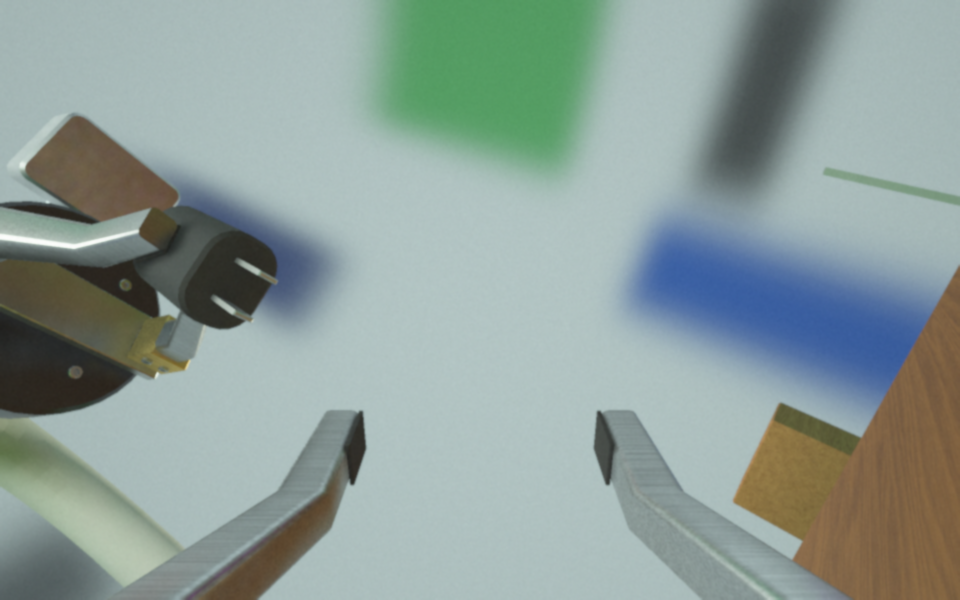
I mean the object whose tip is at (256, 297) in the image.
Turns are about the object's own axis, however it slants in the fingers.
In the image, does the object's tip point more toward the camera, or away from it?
Toward
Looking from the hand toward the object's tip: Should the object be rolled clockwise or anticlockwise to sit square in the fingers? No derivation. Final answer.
Anticlockwise
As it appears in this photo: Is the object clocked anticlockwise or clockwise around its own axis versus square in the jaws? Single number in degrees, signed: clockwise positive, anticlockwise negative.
-8
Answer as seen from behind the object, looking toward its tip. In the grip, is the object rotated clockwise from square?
Yes
